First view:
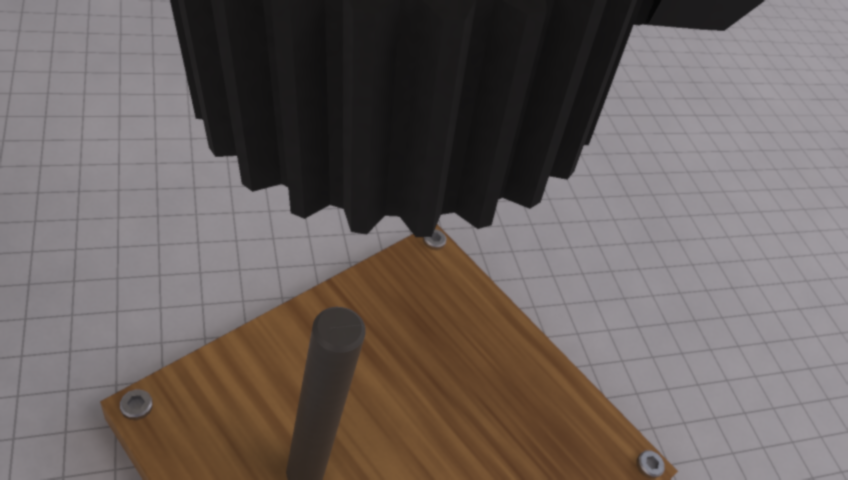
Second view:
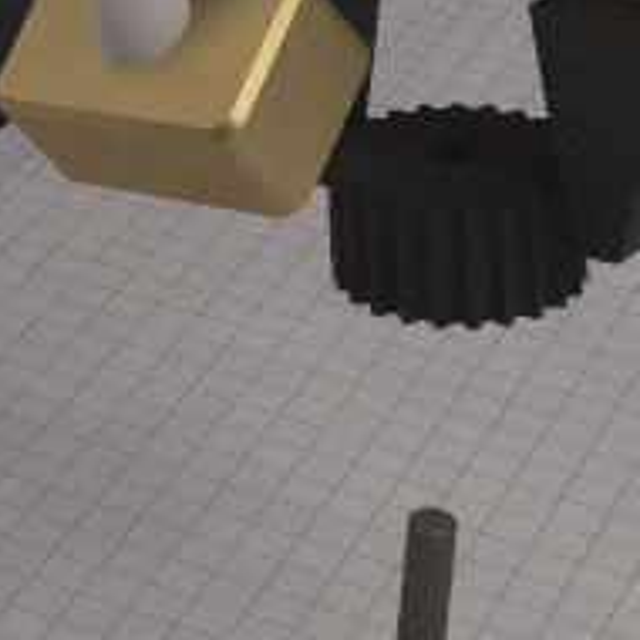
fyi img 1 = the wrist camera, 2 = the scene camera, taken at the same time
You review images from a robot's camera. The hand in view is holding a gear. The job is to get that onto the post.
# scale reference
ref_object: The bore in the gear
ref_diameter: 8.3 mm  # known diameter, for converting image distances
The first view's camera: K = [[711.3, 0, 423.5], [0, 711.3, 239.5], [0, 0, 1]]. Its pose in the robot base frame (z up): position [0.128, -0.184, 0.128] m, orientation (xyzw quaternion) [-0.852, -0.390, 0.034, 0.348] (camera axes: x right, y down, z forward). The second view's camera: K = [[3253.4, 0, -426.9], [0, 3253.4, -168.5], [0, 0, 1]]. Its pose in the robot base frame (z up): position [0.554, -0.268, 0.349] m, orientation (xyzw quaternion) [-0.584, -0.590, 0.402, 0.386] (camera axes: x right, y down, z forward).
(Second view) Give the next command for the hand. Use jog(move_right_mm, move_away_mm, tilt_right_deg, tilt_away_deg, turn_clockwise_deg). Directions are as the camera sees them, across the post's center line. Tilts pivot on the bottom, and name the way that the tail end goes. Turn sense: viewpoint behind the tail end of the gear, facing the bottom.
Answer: jog(0.0, 0.0, 7, -3, 0)
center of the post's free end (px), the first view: (339, 326)
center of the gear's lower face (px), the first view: (397, 82)
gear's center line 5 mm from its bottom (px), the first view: (401, 40)
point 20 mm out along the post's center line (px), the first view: (359, 245)
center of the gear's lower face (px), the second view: (458, 273)
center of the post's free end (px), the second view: (433, 518)
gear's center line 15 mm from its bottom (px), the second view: (455, 188)
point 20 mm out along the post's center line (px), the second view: (443, 415)
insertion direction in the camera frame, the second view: [0.01, 0.93, 0.38]
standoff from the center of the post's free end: 4.7 cm
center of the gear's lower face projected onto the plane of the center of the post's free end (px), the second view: (433, 518)
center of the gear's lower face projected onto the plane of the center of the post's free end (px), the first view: (339, 326)

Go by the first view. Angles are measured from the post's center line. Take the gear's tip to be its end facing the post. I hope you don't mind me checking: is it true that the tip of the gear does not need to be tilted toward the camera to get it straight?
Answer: No

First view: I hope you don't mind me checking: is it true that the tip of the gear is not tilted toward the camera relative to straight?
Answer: Yes
